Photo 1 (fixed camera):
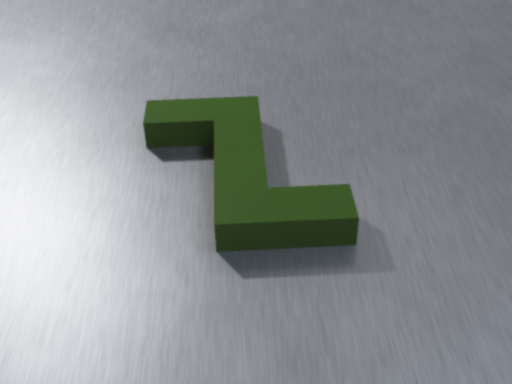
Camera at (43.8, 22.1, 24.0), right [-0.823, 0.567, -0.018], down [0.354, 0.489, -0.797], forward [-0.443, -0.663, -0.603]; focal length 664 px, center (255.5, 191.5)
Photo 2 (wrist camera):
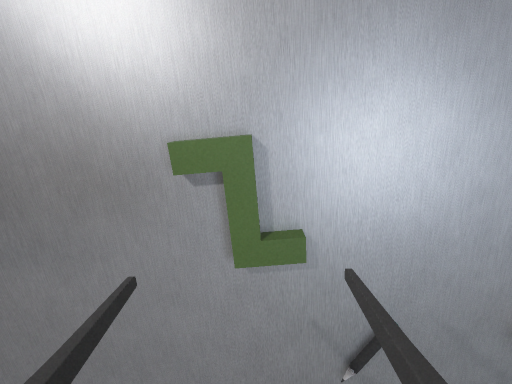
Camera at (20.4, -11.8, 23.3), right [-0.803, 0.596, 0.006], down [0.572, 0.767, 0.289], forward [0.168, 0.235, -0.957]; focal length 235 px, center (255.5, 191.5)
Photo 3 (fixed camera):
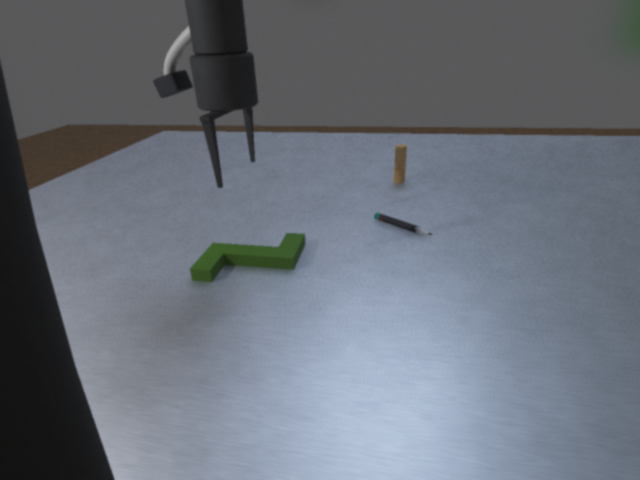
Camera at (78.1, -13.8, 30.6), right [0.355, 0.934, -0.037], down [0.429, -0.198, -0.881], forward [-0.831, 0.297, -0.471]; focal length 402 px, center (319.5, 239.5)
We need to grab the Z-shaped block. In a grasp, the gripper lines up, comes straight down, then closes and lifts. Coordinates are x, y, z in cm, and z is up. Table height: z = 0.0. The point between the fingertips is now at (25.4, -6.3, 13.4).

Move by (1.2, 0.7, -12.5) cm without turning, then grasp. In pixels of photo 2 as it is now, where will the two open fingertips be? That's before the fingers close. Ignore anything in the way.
(191, 211) and (292, 207)

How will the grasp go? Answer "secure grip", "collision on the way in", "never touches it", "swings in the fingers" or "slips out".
secure grip
